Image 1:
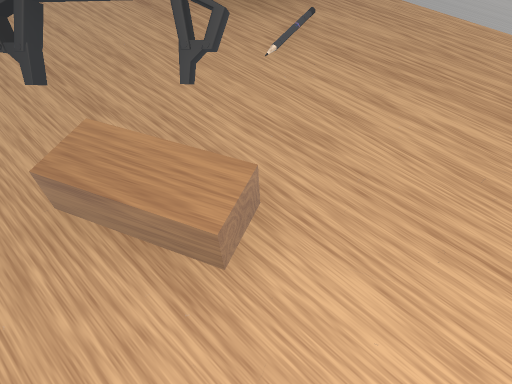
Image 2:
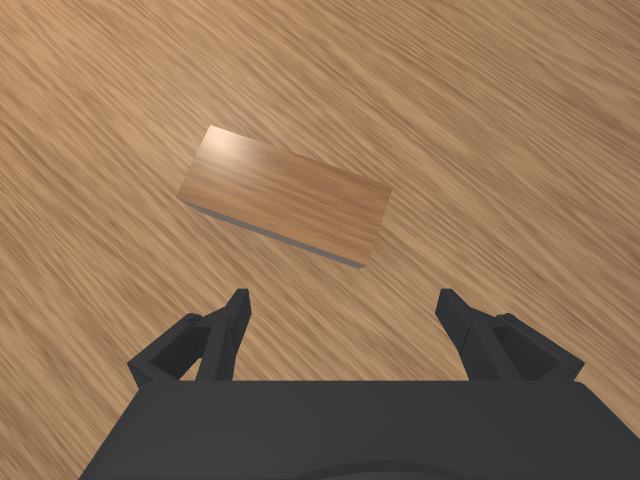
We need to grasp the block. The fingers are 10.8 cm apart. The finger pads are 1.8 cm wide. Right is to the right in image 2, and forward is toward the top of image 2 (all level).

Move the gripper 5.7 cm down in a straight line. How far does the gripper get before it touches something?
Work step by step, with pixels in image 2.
Path of the gripper's tip: [343, 301] to [337, 296]
Height above the table: 5.2 cm to -0.4 cm
After 4.8 cm, a finger hits the table at [260, 306].
Answer: About 4.8 cm
